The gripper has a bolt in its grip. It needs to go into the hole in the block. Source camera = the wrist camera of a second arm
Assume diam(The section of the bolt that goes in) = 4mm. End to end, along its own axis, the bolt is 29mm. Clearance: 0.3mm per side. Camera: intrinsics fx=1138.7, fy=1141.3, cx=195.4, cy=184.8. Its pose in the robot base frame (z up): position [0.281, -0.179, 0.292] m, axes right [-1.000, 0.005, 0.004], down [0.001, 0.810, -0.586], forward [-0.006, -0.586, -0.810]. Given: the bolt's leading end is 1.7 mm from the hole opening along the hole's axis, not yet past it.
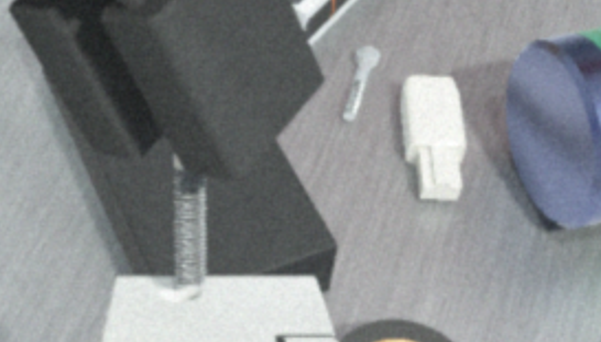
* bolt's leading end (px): [190, 284]
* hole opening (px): [180, 294]
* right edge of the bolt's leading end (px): [206, 284]
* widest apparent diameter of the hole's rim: 35 px
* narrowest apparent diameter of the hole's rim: 11 px
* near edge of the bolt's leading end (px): [190, 289]
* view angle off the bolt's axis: 72°
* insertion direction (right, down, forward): [0.00, 0.98, 0.22]
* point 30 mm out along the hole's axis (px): [179, 62]
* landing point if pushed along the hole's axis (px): [190, 297]
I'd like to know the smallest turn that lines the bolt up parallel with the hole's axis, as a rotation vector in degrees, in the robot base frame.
[0, 0, 0]
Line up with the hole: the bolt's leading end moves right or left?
left
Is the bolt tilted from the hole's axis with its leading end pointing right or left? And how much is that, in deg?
0°
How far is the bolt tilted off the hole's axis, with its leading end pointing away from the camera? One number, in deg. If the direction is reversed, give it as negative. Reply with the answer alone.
0
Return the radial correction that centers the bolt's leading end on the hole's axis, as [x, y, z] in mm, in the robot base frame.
[1.4, -0.9, -0.8]
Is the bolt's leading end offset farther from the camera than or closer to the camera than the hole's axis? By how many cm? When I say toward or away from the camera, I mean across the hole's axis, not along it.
0.13 cm closer
